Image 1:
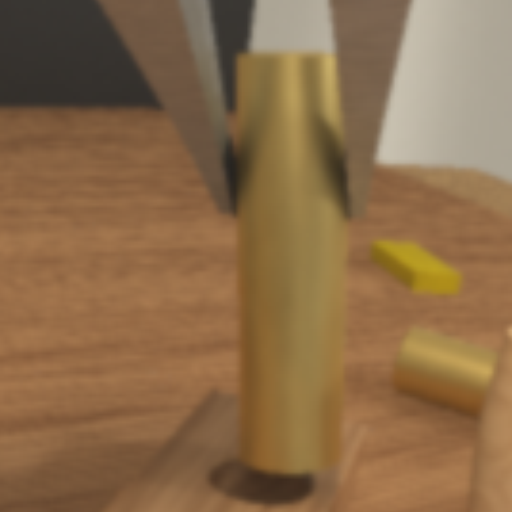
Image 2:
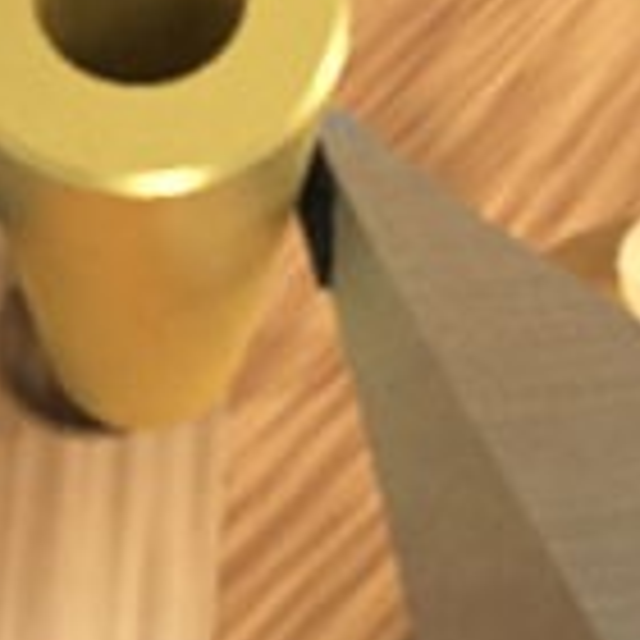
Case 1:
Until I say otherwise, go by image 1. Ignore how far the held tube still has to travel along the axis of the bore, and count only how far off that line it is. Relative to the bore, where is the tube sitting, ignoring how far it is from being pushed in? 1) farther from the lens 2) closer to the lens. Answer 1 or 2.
2
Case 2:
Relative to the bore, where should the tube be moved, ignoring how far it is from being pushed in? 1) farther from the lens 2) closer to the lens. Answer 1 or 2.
1
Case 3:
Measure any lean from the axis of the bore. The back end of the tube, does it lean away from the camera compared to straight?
Yes
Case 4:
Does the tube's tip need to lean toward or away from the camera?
It needs to lean away from the camera.
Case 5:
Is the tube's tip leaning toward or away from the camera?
It's leaning toward the camera.
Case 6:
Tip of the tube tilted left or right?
Right
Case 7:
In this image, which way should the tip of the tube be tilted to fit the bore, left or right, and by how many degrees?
Left, 8 degrees
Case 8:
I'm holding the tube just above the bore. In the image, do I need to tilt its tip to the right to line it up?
No
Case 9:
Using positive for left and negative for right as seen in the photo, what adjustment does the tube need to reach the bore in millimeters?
+8 mm
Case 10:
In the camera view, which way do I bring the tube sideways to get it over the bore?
To the left
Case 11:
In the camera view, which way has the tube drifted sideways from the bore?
To the right
